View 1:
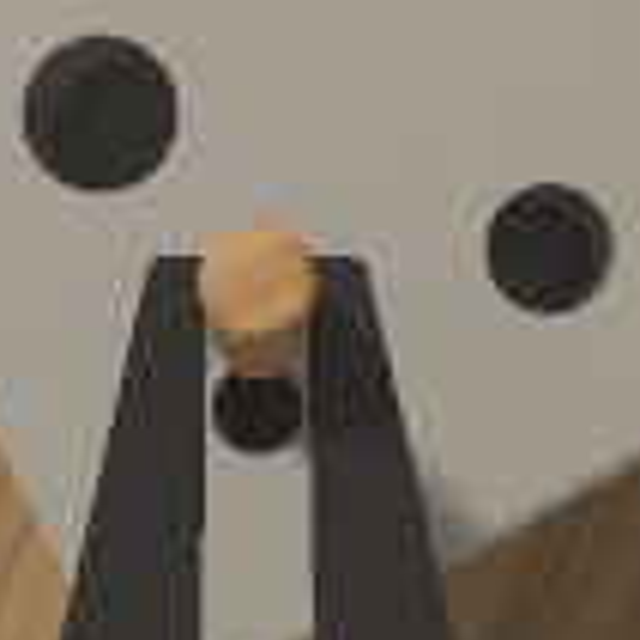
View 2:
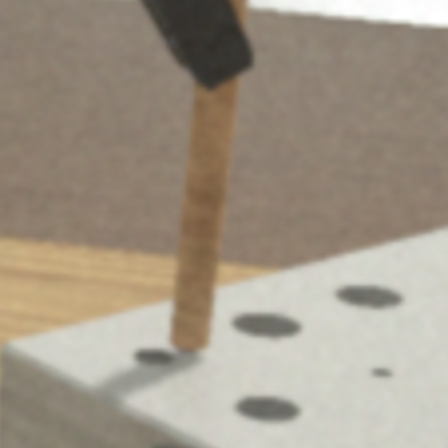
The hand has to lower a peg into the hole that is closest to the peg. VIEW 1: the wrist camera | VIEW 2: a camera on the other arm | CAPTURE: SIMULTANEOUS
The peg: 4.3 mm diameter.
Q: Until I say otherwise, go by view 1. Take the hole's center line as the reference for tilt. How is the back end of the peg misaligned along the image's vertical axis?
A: Tilted up
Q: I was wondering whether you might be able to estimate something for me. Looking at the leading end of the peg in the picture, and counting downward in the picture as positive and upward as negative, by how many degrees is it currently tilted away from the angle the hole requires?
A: +2°
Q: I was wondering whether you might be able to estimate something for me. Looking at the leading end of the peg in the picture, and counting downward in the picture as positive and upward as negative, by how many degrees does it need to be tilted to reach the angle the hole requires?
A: -2°
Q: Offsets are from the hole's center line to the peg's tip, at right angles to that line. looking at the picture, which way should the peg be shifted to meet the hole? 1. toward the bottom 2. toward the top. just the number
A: 1
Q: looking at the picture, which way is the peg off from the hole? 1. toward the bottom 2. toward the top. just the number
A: 2
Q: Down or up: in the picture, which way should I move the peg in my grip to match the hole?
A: down
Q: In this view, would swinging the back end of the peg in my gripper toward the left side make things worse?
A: No
